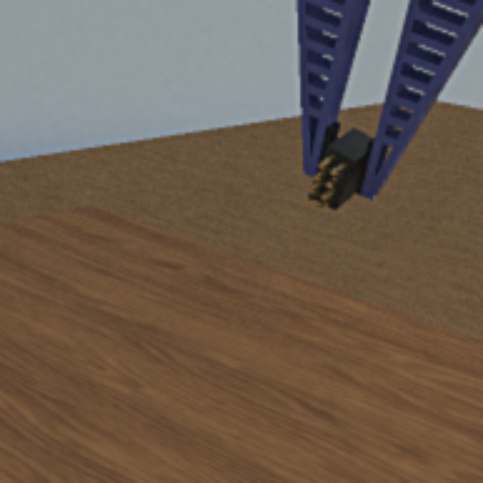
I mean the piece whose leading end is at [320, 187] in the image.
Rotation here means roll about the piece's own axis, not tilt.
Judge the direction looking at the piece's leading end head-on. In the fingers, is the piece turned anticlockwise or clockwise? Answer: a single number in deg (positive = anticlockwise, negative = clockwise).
-8
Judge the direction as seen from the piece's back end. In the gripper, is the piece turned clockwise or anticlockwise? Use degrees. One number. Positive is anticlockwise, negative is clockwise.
8
